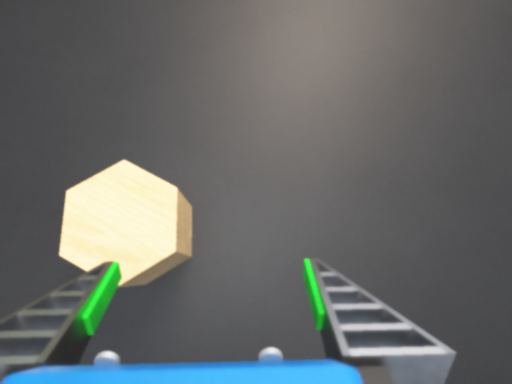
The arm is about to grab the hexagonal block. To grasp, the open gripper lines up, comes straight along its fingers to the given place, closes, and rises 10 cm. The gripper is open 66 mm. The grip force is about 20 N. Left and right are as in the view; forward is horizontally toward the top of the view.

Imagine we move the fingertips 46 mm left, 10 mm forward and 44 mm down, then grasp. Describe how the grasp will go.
It's held firmly, and lifts cleanly.
